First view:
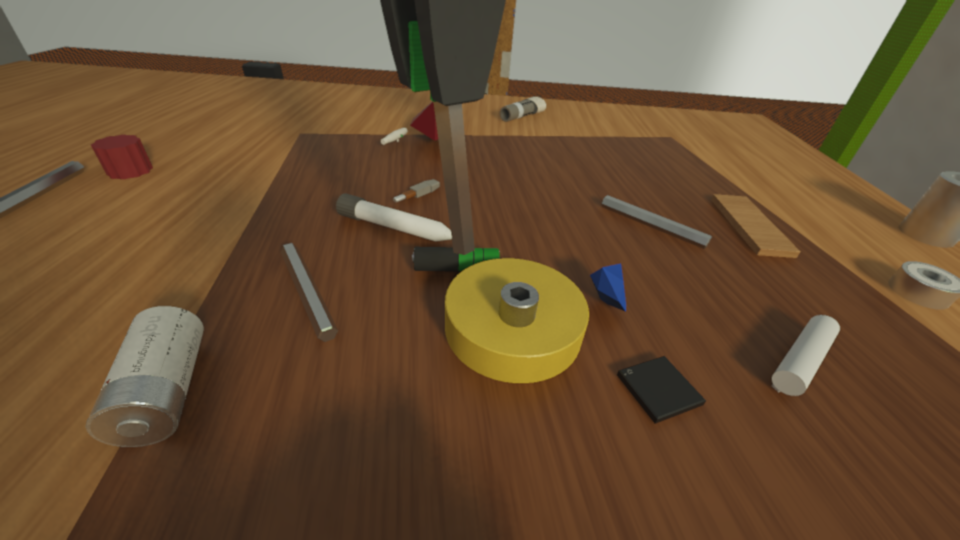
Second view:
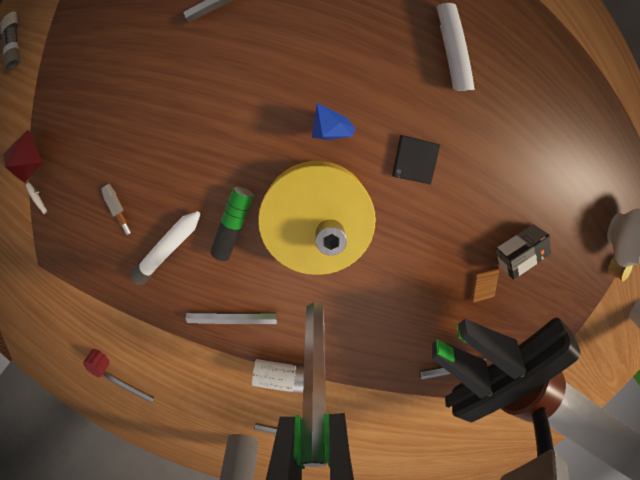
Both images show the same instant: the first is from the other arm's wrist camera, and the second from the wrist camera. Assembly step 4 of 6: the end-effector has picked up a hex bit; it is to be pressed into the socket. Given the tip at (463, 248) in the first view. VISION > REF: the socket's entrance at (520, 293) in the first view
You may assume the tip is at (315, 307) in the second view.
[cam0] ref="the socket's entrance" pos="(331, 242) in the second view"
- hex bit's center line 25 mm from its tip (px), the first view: (457, 194)
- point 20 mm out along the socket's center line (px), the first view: (525, 258)
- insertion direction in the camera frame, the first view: [-0.06, 0.79, 0.62]
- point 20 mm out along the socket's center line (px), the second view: (333, 259)
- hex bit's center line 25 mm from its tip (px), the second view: (314, 346)
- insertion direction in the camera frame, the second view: [0.00, -0.45, 0.89]
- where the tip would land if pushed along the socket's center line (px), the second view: (315, 279)
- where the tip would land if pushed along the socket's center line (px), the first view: (461, 297)
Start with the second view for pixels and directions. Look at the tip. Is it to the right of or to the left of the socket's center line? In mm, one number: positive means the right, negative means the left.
-10.6
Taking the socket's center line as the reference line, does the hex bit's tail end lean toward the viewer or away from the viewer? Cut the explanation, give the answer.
away
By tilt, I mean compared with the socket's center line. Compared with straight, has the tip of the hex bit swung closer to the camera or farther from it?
closer
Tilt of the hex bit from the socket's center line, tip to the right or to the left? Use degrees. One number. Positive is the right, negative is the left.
0.9
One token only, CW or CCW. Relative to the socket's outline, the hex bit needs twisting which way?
CW
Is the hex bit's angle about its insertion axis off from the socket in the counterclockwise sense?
Yes.
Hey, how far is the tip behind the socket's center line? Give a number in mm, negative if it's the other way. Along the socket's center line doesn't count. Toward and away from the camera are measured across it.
24.6
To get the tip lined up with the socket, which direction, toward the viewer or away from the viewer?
toward
